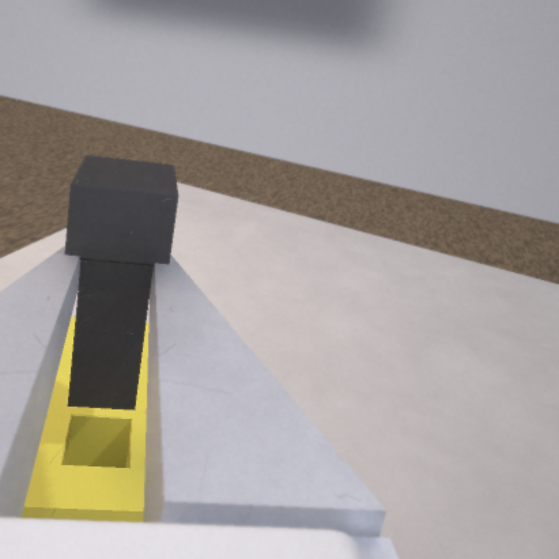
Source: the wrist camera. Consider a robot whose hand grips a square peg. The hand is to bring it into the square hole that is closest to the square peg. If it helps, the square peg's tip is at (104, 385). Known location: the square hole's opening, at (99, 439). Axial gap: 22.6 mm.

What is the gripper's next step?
It's lined up and straight, so guide it straight in.
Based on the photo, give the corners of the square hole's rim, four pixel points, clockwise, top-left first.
(71, 414), (131, 418), (129, 467), (61, 463)
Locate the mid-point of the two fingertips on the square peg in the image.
(119, 254)
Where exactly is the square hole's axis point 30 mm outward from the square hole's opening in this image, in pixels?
(107, 367)
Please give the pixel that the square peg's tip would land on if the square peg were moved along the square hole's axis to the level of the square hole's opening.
(98, 439)
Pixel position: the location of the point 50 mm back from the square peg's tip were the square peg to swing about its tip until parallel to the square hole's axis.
(118, 254)
